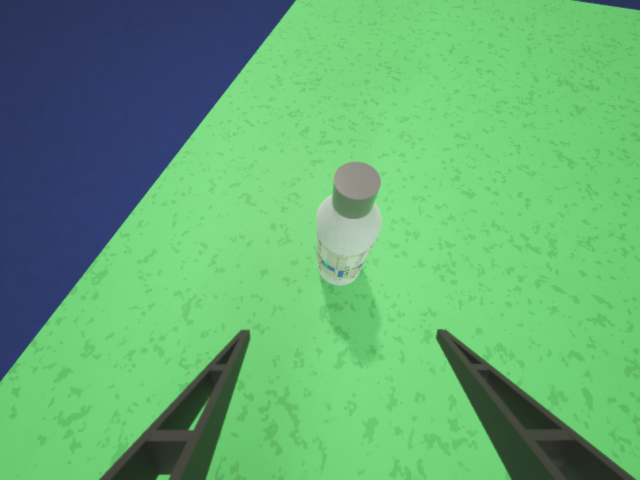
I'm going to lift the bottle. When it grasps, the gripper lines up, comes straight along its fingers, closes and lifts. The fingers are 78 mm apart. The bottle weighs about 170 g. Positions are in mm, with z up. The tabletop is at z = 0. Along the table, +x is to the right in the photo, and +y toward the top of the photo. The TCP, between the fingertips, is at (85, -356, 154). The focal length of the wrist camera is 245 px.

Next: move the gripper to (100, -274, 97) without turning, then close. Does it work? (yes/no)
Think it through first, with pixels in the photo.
Open fingertips: (301, 226) and (402, 226)
Their height above the table: 97 mm
Way in: clear.
The fingers overlap it by 24 mm from their tips.
Width at the pads: 48 mm
Once gripped, the pads press on it about 5° from head-on.
Weight: about 170 g
Center of mass: (344, 240)
The pads can hold that.
Answer: yes

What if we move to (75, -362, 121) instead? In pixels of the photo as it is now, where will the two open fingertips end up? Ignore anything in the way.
(246, 349) and (393, 349)

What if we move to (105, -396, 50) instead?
(306, 403) and (413, 403)

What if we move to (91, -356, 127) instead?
(274, 337) and (424, 337)
